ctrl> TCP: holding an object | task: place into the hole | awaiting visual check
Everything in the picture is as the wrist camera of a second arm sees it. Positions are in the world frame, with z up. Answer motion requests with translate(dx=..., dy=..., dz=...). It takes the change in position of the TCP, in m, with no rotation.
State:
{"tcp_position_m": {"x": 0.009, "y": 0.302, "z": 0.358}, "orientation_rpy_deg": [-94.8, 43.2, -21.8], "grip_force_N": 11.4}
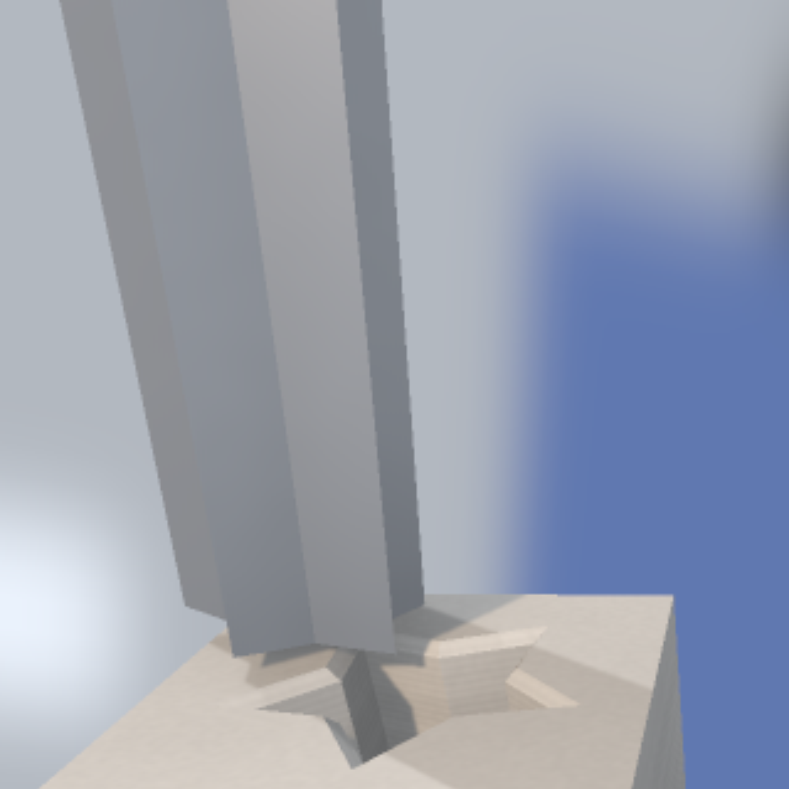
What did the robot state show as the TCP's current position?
{"x": 0.009, "y": 0.302, "z": 0.358}
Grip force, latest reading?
11.4 N
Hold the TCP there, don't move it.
translate(dx=0.000, dy=0.000, dz=0.000)
